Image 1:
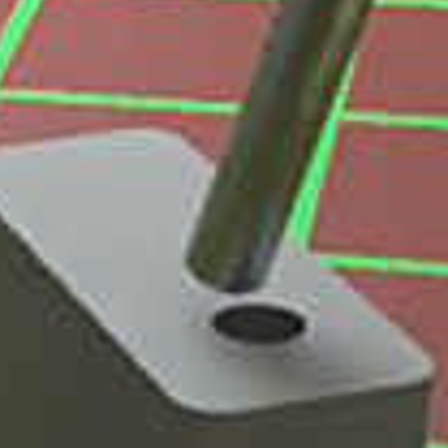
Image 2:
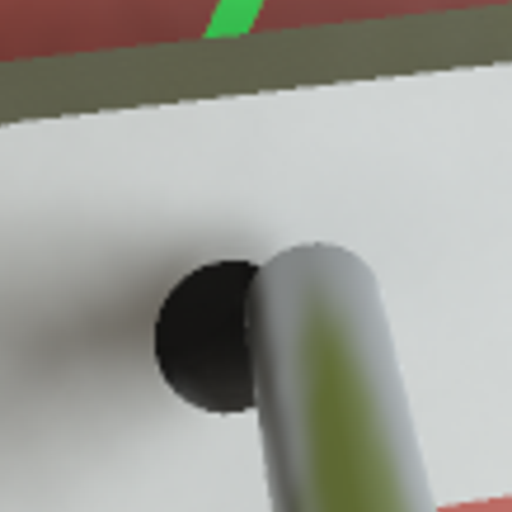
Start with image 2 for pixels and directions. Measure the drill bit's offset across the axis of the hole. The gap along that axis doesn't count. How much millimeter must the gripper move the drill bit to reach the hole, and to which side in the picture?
4.2 mm to the left

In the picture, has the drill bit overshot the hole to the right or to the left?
It has overshot to the right.

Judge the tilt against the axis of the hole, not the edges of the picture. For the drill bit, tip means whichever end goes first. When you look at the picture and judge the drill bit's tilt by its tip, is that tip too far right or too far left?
The tip is too far right.

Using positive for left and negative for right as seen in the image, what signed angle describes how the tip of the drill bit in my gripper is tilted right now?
-7°

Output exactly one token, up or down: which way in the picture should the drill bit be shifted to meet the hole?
down

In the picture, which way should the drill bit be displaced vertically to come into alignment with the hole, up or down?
Down

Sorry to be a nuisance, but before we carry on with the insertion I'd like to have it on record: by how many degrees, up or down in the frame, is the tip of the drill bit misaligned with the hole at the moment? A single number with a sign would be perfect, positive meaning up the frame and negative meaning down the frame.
+14°

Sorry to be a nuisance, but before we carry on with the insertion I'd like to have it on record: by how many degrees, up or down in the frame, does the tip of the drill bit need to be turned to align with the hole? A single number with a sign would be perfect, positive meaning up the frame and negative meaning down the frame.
-14°
